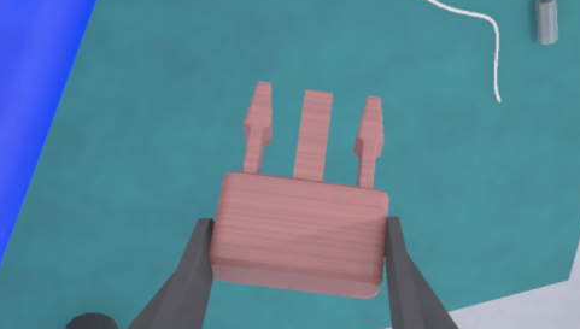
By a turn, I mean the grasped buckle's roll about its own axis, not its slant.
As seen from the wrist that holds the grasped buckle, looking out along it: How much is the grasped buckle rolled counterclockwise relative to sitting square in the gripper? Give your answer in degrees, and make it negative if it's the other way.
-5
